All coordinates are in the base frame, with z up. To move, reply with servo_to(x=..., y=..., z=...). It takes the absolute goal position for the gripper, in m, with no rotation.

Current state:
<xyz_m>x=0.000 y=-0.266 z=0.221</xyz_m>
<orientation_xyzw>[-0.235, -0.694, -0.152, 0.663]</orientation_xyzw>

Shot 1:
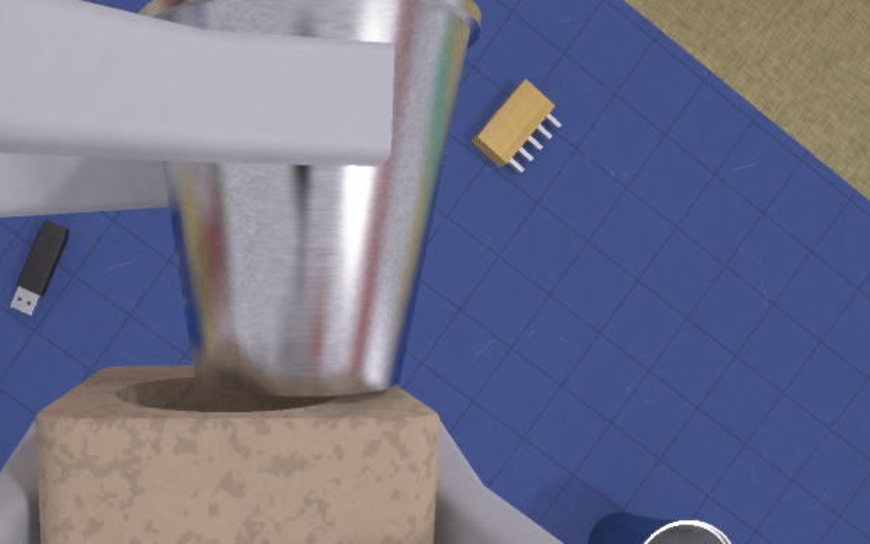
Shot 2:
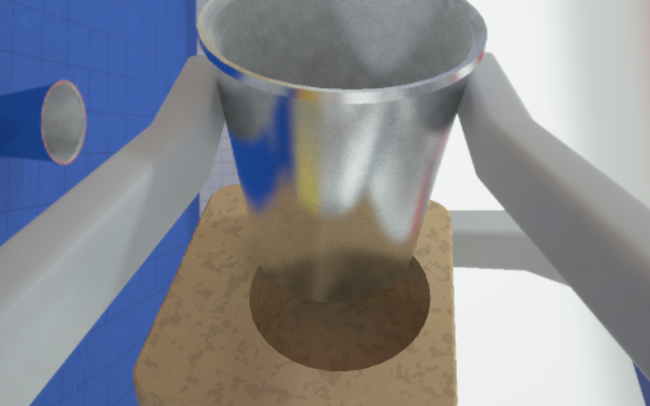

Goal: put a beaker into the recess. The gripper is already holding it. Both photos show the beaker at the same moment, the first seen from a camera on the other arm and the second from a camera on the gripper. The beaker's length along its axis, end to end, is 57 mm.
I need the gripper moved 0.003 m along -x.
servo_to(x=-0.003, y=-0.266, z=0.221)
